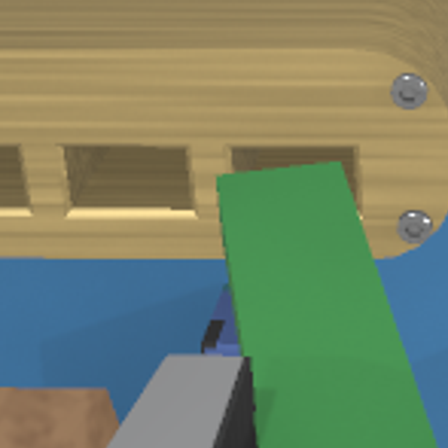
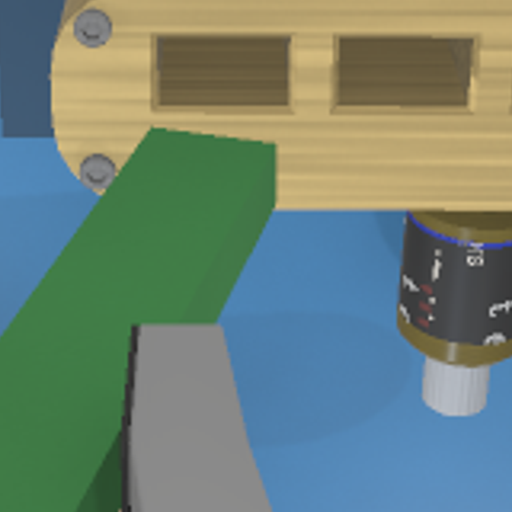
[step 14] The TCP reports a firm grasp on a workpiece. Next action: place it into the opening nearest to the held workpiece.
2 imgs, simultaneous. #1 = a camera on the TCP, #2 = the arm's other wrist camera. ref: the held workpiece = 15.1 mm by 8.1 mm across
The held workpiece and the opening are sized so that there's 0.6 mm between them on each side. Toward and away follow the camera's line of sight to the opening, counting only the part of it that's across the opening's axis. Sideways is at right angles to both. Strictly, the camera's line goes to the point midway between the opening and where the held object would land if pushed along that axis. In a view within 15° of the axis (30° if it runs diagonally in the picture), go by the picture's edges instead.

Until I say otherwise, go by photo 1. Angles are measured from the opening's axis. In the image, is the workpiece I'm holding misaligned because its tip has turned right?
No
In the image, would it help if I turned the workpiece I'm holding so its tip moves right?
Yes
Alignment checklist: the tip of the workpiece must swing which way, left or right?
right
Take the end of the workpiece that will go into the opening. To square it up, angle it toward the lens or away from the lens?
Toward the lens
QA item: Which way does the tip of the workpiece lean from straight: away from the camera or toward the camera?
The tip leans 7° away from the camera.
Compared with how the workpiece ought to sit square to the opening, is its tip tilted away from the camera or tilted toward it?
Away from the camera
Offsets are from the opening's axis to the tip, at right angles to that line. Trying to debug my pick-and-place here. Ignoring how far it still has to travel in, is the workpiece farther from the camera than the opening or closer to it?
Closer
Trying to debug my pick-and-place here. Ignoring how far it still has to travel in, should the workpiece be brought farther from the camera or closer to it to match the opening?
Farther
